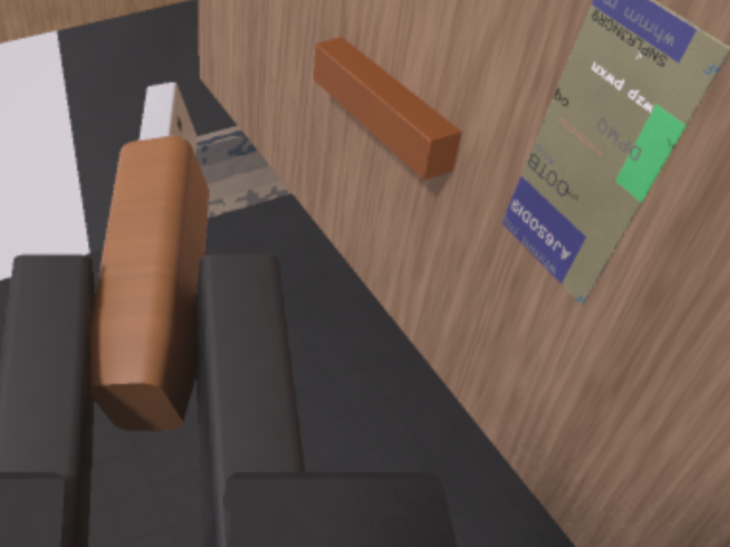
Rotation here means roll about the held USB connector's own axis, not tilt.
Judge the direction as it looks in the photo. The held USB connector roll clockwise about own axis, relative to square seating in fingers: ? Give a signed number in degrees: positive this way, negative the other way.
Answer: -18
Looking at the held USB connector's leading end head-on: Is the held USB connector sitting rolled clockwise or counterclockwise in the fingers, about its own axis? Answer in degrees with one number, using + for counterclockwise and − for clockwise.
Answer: -18
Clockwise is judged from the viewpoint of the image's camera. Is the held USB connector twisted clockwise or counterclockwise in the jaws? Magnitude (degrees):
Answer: 18° counterclockwise
